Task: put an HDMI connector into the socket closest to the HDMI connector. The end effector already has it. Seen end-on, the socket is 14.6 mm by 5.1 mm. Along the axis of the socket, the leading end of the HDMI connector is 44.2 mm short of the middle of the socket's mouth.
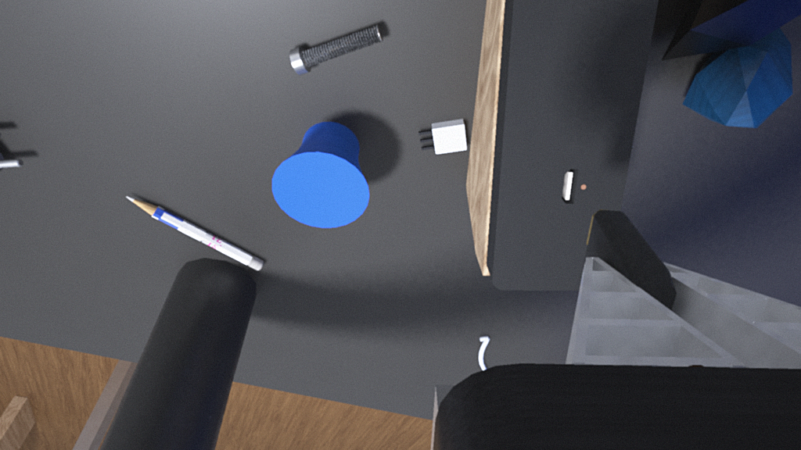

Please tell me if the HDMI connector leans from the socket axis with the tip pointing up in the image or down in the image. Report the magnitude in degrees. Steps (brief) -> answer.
Tip at (596, 229)
20 mm back along its center line: (613, 259)
If it were straight, that would be at (624, 256)
The difference has a component of 3.4 px down in the image
At about 3.38 px/mm, that's 3.4 / 3.38 = 1.0 mm
Its back end leans asin(1.0 / 20) = 3° that way, so its tip points up in the image
Final answer: Up, 3°
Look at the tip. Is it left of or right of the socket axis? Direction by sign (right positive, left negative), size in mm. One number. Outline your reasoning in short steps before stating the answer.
Tip at (596, 229), socket at (569, 186)
Gap along the axis ≈ 44.2 mm
Pushed straight in, it lands at (554, 189)
Its miss has a component of 14.6 px left
Scale that way ≈ 2.5 px/mm
Offset = 14.6 / 2.5 = 5.8 mm
Final answer: -5.8
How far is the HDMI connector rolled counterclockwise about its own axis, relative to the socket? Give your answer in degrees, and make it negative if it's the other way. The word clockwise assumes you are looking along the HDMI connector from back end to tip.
-2
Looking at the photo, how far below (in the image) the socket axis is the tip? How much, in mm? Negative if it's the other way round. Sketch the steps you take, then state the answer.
Tip at (596, 229), socket at (569, 186)
Gap along the axis ≈ 44.2 mm
Pushed straight in, it lands at (554, 189)
Its miss has a component of 2.9 px down in the image
Scale that way ≈ 2.41 px/mm
Offset = 2.9 / 2.41 = 1.2 mm
Final answer: 1.2
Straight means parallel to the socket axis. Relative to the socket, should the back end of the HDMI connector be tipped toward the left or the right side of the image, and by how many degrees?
Toward the right side, 8 degrees
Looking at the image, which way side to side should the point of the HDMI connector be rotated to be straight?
Left
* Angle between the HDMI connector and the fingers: 9°
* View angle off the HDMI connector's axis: 27°
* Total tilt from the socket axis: 8°
